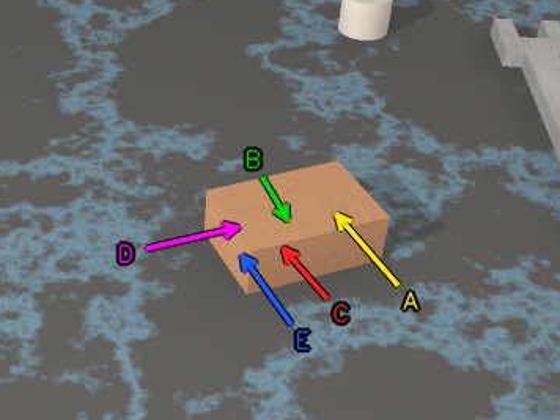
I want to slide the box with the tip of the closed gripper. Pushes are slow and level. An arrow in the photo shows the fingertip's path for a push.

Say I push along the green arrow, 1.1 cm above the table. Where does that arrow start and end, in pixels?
From (262, 177) to (287, 219)

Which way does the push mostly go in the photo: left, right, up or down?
down

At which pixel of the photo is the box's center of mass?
(293, 224)

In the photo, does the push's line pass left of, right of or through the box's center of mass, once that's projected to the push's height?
Through it

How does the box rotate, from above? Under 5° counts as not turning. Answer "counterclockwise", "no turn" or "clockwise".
no turn
